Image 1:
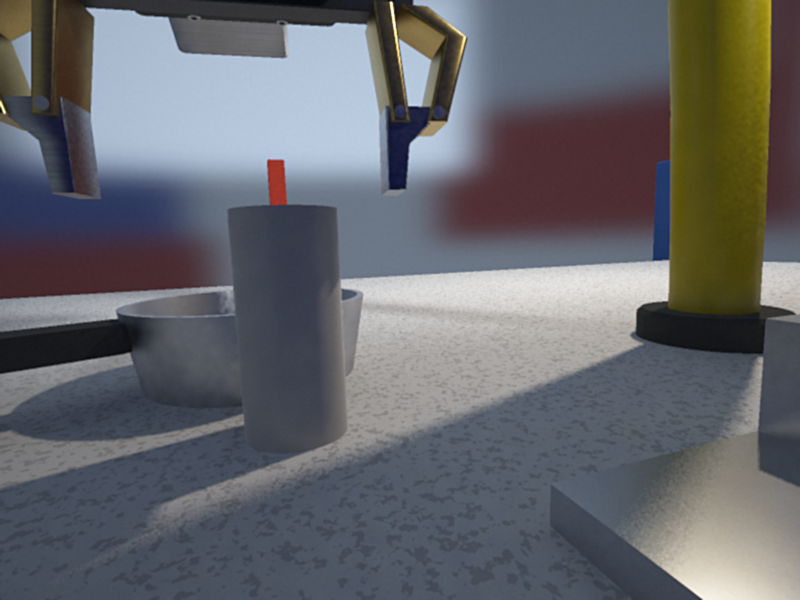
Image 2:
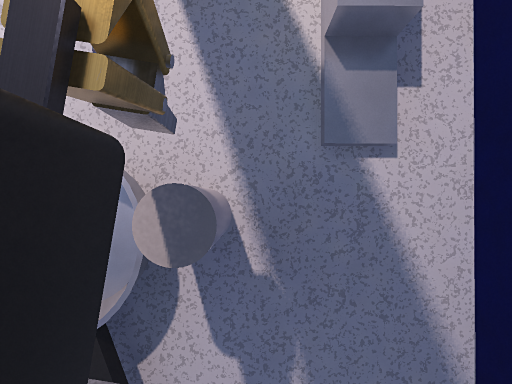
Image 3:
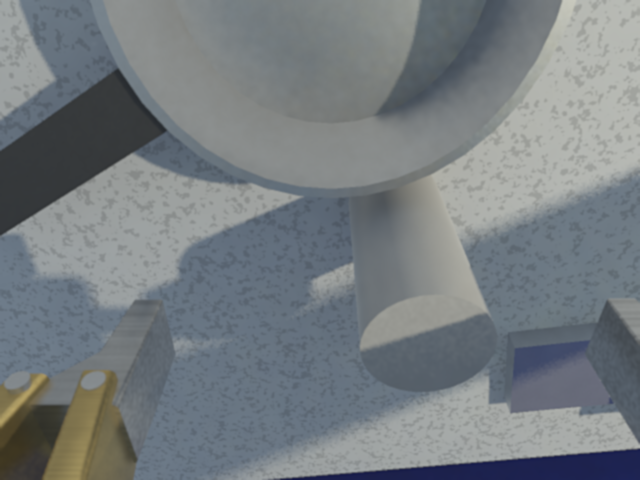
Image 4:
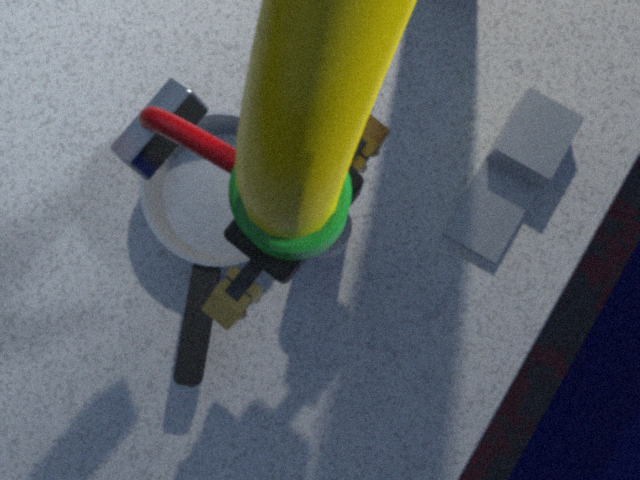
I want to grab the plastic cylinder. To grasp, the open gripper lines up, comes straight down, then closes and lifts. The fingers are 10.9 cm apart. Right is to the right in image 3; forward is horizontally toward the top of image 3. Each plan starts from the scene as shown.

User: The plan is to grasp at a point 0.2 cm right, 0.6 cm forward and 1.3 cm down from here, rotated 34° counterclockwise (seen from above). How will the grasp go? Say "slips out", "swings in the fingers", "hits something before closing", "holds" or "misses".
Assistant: slips out

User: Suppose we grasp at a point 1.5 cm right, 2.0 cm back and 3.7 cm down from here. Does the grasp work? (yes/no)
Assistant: yes

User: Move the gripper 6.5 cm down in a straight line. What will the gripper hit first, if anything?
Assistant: Nothing

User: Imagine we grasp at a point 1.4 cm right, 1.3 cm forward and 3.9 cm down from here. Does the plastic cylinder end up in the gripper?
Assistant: No.

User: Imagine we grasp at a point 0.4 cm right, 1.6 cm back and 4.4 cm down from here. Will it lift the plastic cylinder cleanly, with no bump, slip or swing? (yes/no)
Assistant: yes

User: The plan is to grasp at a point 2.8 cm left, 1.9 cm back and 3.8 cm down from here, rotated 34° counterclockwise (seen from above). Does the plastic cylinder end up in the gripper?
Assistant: No.

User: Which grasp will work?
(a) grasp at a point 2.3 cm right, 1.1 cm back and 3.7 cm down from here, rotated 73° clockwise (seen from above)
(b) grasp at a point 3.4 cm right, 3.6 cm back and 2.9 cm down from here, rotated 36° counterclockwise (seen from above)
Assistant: (a)

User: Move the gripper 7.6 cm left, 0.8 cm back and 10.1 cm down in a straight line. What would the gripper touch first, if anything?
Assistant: The plastic cylinder
